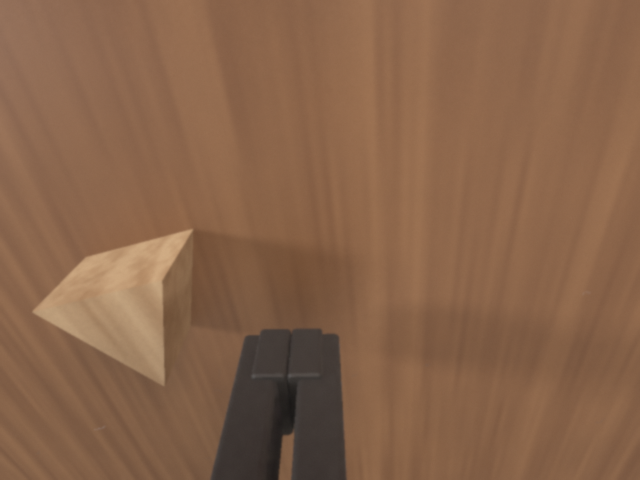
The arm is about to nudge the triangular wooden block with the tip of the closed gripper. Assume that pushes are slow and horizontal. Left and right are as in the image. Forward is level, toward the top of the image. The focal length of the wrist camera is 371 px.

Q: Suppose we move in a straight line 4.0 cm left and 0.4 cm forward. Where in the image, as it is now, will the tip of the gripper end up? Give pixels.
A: (145, 348)

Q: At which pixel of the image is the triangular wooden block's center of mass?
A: (141, 299)

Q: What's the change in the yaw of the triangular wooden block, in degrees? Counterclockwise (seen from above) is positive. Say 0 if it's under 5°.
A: -48

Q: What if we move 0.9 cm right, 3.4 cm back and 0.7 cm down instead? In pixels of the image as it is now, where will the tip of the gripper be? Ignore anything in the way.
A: (325, 412)

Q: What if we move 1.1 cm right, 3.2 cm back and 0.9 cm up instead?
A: (332, 456)

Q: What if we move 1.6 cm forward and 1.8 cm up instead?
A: (285, 375)

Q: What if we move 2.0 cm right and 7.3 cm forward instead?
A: (391, 70)
